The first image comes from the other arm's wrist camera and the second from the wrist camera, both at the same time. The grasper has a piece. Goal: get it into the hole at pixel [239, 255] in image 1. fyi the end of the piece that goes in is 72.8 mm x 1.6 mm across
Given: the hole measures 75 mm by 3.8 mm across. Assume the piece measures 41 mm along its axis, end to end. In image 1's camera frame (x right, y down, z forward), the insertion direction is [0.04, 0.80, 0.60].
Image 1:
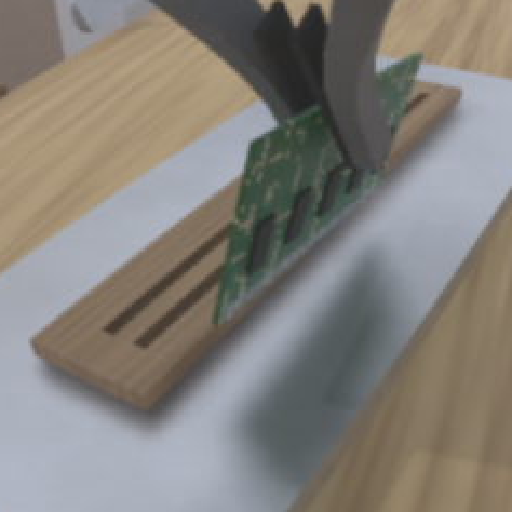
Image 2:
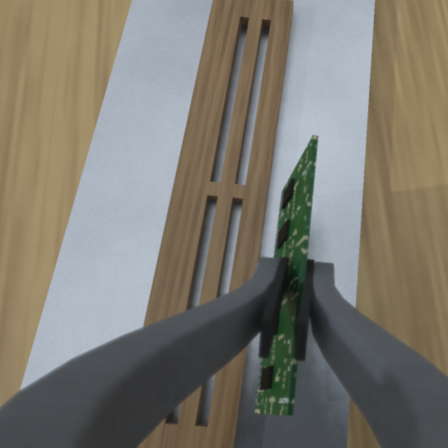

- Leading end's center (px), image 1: (307, 246)
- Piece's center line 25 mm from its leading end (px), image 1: (335, 153)
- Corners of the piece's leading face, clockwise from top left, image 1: (215, 320), (369, 189), (374, 192), (222, 324)
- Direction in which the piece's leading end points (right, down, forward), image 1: [-0.23, 0.74, 0.63]
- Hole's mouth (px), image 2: (221, 302)
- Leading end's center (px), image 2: (271, 291)
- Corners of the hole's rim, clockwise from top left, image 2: (232, 197), (243, 198), (207, 426), (195, 425)
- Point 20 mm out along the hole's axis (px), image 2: (209, 293)
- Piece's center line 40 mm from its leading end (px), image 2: (303, 258)
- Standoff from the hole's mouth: 5 mm
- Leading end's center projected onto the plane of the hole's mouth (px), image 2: (272, 294)
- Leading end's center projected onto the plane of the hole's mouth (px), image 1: (308, 264)
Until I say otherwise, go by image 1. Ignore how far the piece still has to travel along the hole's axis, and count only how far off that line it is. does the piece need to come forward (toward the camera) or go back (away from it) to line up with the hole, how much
back, 6 mm
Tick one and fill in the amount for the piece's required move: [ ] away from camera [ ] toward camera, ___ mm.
Away from camera, 6 mm
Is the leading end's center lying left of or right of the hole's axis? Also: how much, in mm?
Right, 16 mm
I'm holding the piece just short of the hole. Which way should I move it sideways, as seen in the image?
Left.
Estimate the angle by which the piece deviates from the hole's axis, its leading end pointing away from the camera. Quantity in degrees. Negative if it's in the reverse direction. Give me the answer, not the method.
+4.5
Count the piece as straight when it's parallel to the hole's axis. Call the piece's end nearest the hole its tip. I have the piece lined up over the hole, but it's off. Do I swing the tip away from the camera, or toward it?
Toward the camera.
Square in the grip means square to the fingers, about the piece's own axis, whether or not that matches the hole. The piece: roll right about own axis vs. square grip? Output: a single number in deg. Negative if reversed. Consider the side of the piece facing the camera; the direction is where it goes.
+0.7
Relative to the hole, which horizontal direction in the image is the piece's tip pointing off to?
Left
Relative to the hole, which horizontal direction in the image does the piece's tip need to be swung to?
Right
